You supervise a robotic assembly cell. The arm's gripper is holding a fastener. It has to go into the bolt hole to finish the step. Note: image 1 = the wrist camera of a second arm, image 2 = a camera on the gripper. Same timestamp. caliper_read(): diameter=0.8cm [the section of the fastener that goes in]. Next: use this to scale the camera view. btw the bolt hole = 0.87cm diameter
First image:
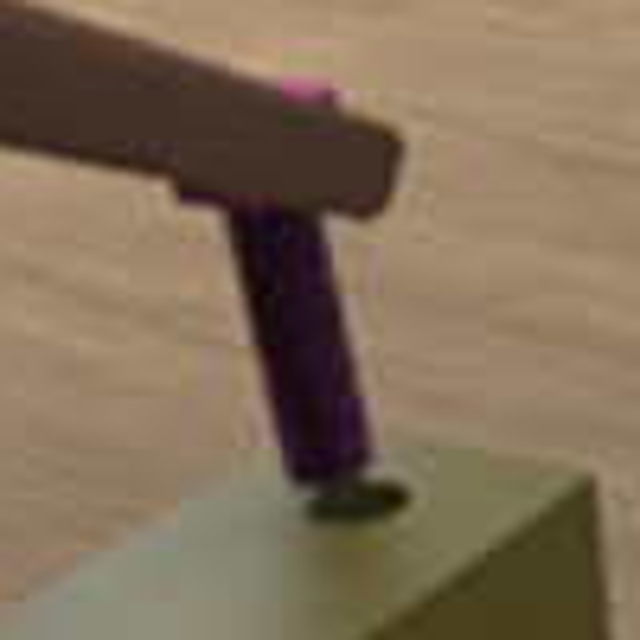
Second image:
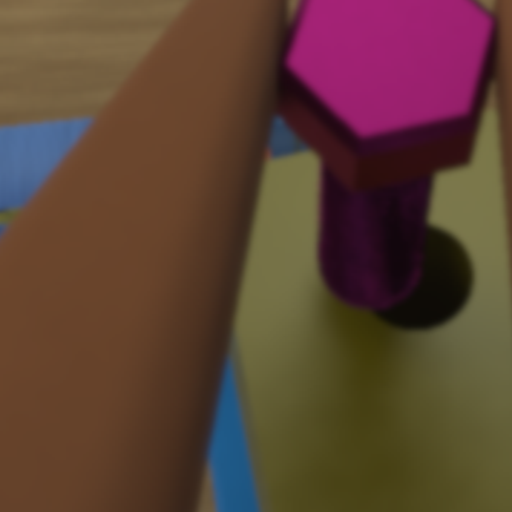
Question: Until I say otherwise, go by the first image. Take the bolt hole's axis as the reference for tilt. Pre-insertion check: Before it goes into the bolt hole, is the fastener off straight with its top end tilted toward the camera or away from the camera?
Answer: Its top end is tilted 5° toward the camera.
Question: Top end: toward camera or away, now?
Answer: toward
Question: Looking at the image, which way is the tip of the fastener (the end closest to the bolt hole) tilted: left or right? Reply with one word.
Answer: right
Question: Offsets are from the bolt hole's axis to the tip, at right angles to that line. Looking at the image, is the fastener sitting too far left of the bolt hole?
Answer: Yes
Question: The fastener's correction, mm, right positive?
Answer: 1.8 mm
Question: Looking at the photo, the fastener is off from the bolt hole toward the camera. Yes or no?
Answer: No
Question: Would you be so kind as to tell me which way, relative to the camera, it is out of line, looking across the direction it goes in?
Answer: Away from the camera
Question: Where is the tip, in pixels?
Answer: (330, 467)
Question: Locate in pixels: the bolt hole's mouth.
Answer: (357, 502)
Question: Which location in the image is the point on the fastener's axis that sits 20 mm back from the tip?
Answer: (279, 247)
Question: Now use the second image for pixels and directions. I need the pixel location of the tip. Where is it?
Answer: (369, 258)
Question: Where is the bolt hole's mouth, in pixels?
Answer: (416, 275)
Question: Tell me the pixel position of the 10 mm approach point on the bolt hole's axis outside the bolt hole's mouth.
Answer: (419, 203)
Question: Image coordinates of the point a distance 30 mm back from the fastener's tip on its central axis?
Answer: (389, 56)
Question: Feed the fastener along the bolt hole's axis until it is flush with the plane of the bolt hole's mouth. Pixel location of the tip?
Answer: (368, 272)
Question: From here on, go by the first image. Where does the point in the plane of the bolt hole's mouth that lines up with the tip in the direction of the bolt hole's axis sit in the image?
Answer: (334, 490)
